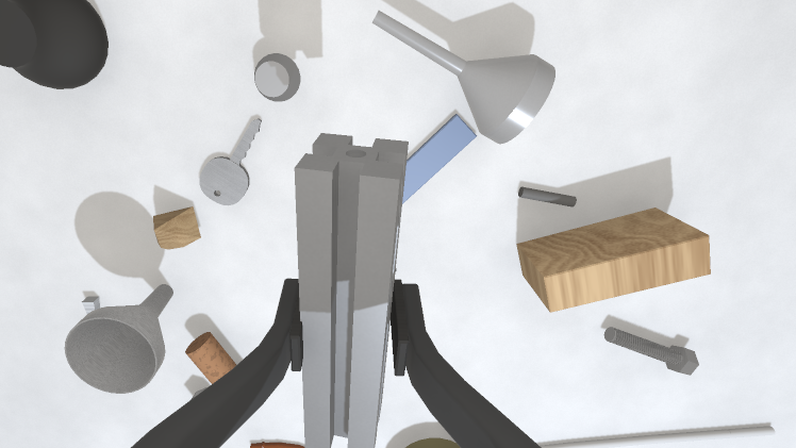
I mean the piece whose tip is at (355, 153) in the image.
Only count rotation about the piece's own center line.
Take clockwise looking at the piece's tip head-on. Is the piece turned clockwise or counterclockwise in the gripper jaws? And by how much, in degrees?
clockwise, 10°
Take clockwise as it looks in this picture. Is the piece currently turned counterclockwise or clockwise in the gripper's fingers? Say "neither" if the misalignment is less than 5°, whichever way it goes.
clockwise
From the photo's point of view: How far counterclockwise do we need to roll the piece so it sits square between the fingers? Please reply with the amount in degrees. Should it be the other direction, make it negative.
10
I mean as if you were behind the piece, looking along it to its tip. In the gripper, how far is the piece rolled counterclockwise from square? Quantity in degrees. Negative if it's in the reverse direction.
10
